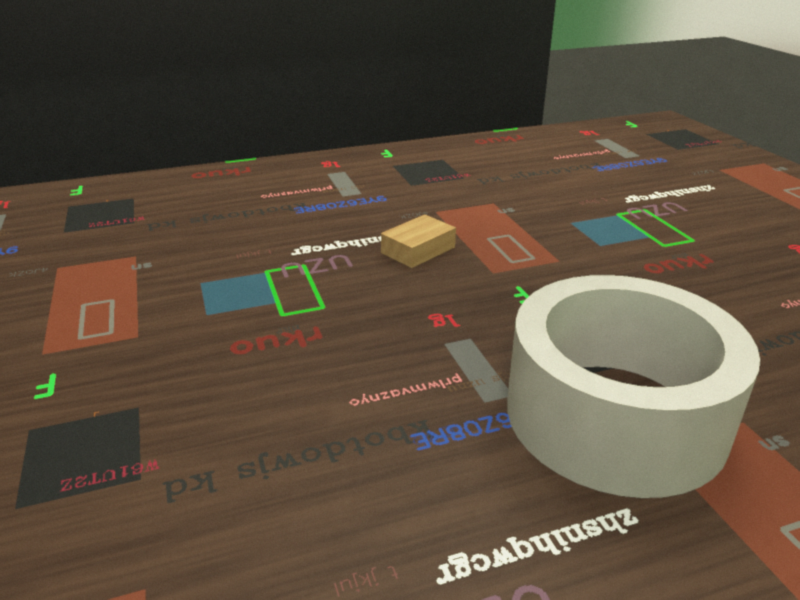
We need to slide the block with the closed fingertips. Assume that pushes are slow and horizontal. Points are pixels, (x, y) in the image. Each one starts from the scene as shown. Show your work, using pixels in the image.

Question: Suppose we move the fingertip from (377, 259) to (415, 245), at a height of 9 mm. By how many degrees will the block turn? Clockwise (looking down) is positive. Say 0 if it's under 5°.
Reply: Center of mass: (418, 240)
Looking along the push, its line passes 7 mm right of the center of mass.
Pushing on the right turns it counterclockwise.
Answer: -14

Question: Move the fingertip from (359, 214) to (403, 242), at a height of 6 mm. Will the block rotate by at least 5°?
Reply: Center of mass: (418, 240)
Looking along the push, its line passes 8 mm right of the center of mass.
Pushing on the right turns it counterclockwise.
Answer: Yes

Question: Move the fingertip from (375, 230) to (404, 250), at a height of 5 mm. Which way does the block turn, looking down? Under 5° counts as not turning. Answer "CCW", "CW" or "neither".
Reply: Center of mass: (418, 240)
Looking along the push, its line passes 14 mm right of the center of mass.
Pushing on the right turns it counterclockwise.
Answer: CCW
